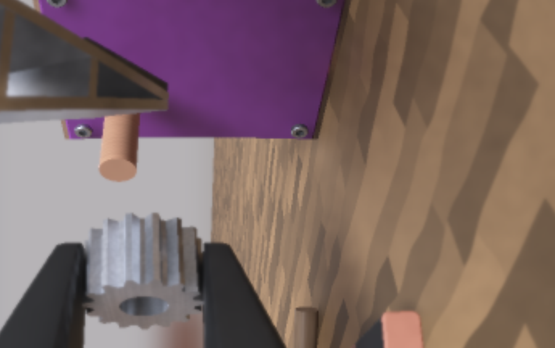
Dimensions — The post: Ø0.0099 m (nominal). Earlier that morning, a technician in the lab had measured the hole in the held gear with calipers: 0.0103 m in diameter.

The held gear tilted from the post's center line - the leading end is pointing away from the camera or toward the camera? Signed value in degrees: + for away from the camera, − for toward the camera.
-1
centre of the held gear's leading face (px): [142, 243]
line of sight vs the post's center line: 52°
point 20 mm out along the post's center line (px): [112, 235]

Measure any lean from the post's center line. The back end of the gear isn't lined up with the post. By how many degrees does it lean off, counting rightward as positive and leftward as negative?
+3°

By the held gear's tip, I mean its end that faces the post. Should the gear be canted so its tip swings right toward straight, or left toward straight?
Right
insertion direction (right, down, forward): [0.00, -0.88, 0.47]
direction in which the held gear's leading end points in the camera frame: [-0.05, -0.90, 0.44]
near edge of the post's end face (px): [118, 158]

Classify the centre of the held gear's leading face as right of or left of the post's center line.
right

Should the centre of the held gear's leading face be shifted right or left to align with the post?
left
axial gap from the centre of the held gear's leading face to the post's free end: 29.0 mm
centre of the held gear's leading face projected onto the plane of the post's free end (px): [147, 142]
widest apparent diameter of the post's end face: 38 px
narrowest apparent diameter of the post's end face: 23 px

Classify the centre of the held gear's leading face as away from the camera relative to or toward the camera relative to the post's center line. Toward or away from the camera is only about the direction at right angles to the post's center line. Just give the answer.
toward

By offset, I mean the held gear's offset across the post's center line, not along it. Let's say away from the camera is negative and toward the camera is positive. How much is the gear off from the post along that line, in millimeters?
+12.1 mm
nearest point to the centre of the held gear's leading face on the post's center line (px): [110, 268]
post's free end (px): [117, 170]
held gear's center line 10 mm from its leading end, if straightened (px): [141, 284]
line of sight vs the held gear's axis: 61°
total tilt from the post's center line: 3°
